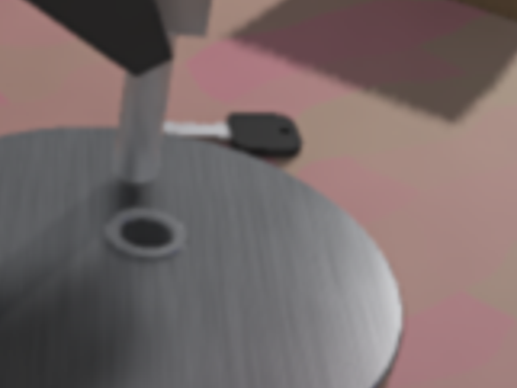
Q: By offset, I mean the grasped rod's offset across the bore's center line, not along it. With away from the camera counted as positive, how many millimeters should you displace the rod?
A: -23.3 mm
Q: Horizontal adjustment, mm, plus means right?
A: 4.8 mm
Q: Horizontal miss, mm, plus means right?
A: -4.8 mm
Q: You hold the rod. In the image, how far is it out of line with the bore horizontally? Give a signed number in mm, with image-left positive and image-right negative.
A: +4.8 mm
